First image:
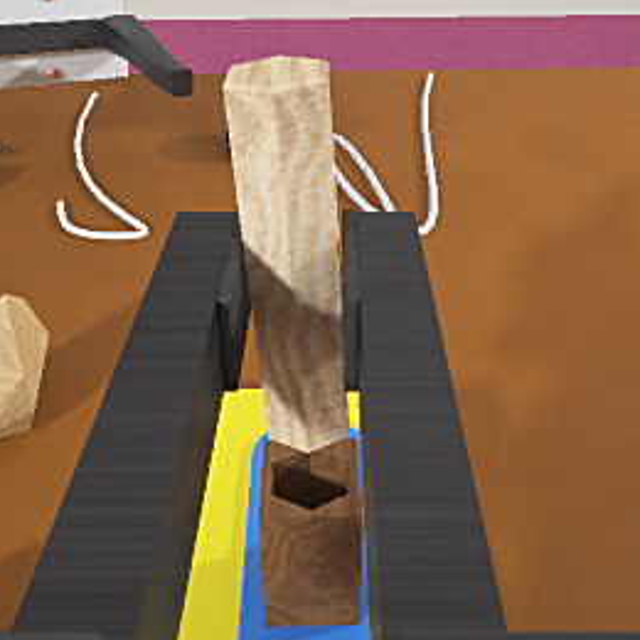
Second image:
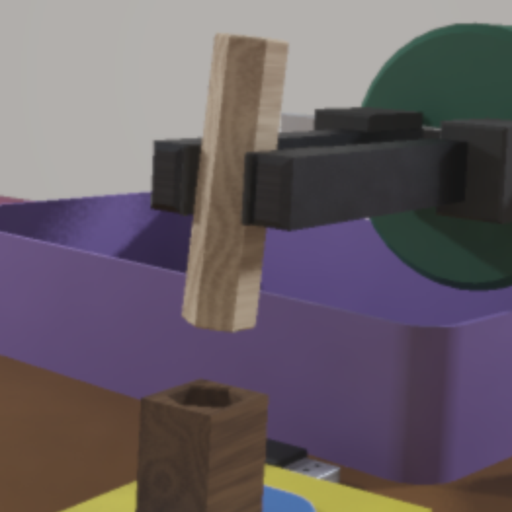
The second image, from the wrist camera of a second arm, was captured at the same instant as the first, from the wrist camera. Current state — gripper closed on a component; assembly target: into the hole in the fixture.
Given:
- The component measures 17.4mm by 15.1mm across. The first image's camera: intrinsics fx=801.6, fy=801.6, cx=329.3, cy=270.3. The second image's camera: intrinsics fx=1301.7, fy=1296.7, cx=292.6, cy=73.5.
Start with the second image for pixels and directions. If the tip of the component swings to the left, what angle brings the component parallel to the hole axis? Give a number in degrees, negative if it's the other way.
-4

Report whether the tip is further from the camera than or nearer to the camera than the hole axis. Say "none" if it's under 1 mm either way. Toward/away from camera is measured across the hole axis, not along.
Further

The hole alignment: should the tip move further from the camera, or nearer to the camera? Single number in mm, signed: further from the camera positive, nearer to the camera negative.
-3.0
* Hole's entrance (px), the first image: [310, 475]
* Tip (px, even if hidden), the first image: [309, 423]
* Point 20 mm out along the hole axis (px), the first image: [309, 396]
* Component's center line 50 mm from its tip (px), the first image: [287, 180]
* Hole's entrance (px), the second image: [205, 396]
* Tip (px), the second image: [218, 323]
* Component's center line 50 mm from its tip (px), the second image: [243, 111]
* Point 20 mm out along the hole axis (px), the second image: [210, 310]
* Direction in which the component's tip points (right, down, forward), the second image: [-0.12, 0.99, 0.05]
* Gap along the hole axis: 16.5 mm
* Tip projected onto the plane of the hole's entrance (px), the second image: [214, 392]
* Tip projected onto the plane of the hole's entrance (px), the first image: [310, 487]

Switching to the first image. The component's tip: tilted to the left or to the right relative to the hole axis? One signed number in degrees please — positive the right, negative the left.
3

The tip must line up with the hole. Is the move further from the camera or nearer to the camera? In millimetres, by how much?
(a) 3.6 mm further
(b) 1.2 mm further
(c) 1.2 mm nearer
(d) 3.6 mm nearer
a

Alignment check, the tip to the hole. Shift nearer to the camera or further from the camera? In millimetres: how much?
Further, 3.6 mm
